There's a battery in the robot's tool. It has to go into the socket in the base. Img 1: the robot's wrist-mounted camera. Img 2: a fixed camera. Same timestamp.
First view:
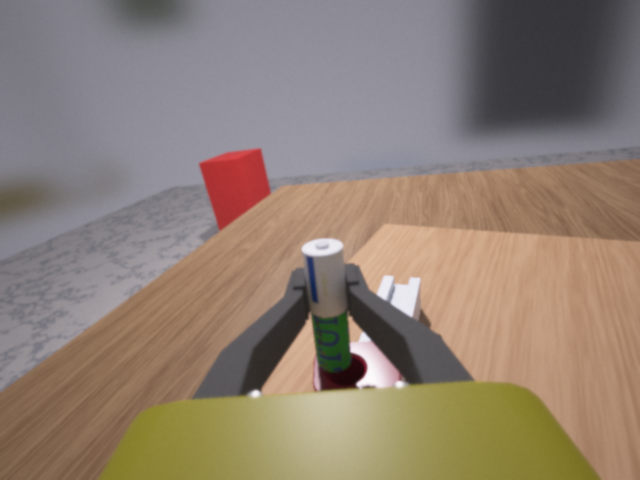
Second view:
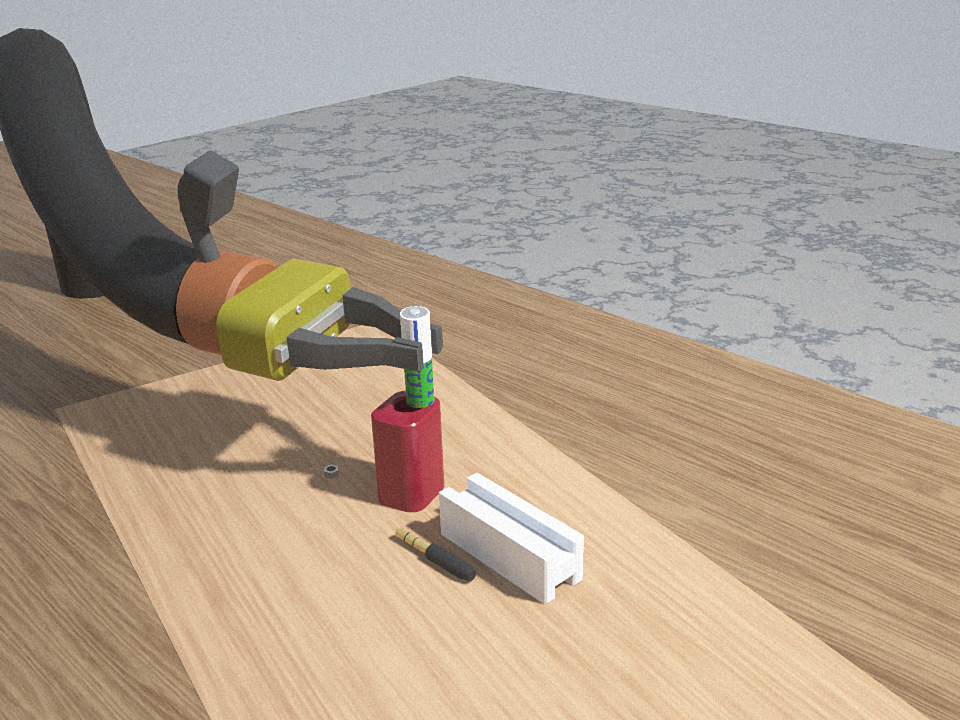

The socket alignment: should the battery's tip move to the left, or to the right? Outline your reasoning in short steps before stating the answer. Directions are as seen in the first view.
Lower end at (334, 359), socket at (345, 367)
Gap along the axis ≈ 0.6 mm
Pushed straight in, it lands at (334, 360)
Its miss has a component of 10.1 px to the left
Scale that way ≈ 1.94 px/mm
Offset = 10.1 / 1.94 = 5.2 mm
Final answer: right
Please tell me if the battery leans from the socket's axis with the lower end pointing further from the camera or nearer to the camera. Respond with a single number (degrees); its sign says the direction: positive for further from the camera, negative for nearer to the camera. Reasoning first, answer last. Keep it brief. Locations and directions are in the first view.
If it were straight, the battery would be seen about 46° from end-on
It's seen about 47° from end-on
Its top leans 47 - 46 = 1° further from the camera, so its lower end points nearer to the camera
Final answer: -1
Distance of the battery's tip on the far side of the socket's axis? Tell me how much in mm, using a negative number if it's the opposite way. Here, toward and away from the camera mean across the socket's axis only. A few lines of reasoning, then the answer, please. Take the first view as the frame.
The first view: lower end at (334, 359), socket at (345, 367)
The second view: lower end at (420, 400), socket at (408, 403)
Let g be the gap along the axis, d the offset away from the first view's camera, and s the offset to the right in the first view
s ≈ -5.2 mm
In the first view it looks 5.0 mm out along the axis: 0.69 g + 0.72 d + 0.02 s = 5.0
In the second view it looks 1.3 mm out along the axis: 0.88 g - 0.23 d - 0.43 s = 1.3
Solving: g = 0.6 mm, d = 6.5 mm
Final answer: 6.5
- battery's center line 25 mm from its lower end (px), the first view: (330, 320)
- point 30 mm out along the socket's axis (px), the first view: (338, 320)
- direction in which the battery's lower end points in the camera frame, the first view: [0.11, 0.91, 0.40]
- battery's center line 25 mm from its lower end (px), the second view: (418, 367)
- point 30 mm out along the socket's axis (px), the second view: (405, 362)
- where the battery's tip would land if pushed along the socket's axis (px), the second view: (420, 401)
